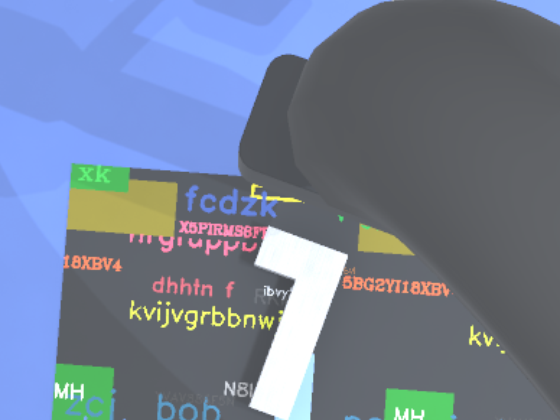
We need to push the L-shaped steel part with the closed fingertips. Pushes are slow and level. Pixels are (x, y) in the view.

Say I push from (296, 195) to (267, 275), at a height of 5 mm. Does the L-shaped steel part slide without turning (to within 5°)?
No.

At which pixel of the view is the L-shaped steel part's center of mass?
(294, 315)

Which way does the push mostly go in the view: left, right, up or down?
down
